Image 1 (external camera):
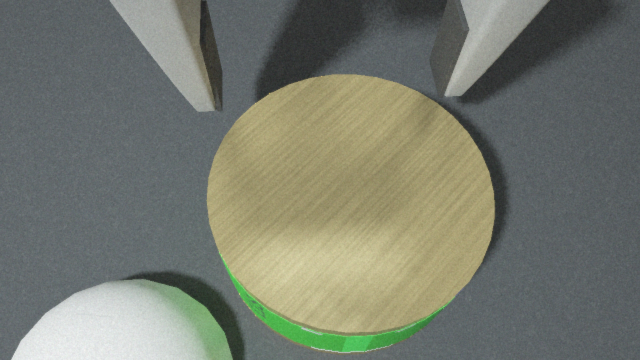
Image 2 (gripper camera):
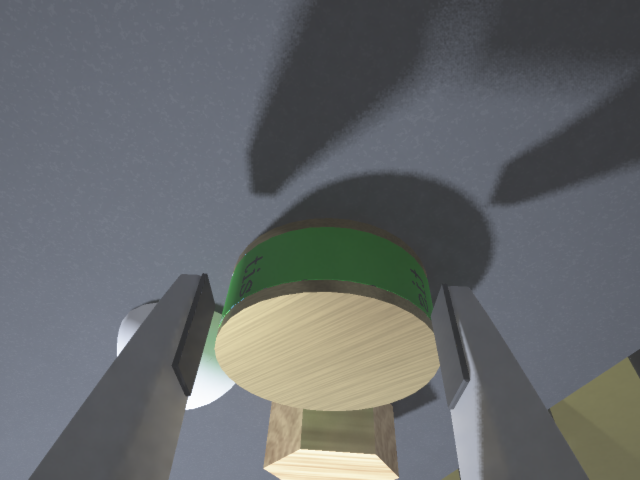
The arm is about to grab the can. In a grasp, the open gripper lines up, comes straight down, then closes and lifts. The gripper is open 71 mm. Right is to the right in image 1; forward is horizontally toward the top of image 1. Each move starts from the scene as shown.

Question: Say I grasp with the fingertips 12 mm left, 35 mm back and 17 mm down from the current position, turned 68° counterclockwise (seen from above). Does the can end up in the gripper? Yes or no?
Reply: No

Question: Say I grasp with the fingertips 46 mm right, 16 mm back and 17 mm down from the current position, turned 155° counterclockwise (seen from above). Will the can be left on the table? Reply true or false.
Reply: true

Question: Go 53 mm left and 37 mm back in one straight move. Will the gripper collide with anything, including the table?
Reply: Yes.

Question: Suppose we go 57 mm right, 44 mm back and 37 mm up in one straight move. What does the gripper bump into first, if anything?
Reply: Nothing
